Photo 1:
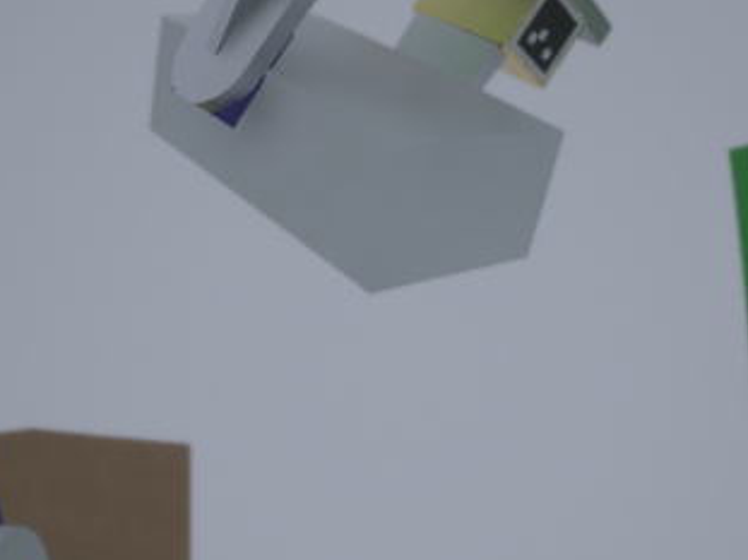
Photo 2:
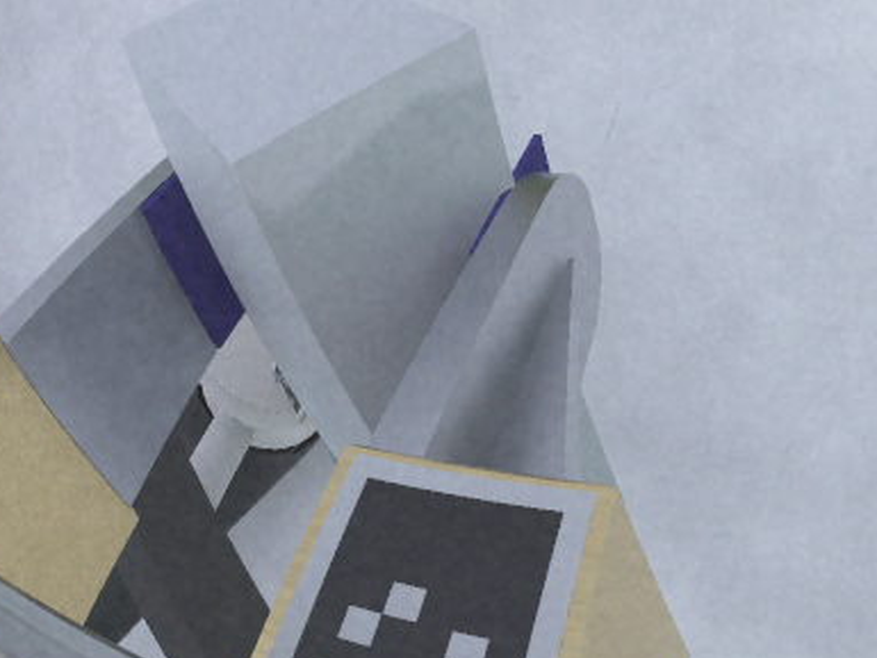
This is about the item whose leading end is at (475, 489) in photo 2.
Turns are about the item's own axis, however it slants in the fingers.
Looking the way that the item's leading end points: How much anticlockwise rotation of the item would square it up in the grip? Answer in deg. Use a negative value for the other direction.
30.0
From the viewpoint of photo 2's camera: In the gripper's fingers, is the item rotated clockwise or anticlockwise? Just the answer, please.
clockwise
